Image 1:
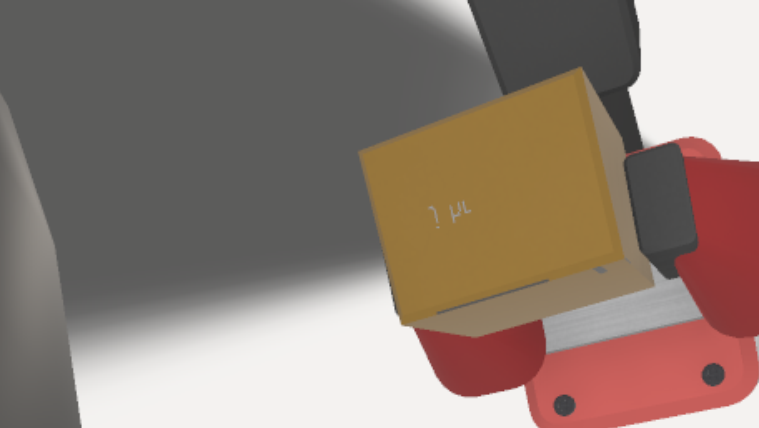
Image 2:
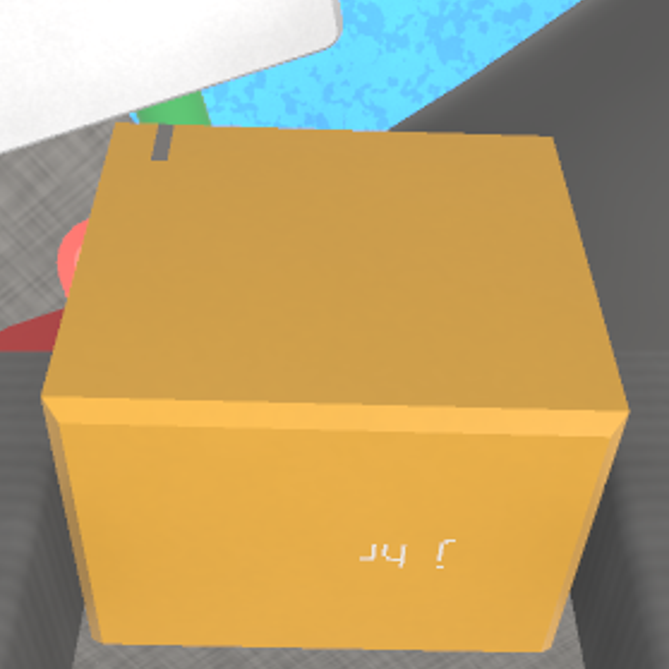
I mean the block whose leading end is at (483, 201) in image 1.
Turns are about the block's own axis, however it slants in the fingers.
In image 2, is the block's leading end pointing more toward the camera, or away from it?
away

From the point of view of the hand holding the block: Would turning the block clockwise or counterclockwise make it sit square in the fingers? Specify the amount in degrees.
counterclockwise, 2.1°

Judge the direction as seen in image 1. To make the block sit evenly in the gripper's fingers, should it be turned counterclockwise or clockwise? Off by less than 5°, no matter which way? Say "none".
none

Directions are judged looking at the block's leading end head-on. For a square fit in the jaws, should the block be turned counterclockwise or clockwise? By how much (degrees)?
clockwise, 2.1°
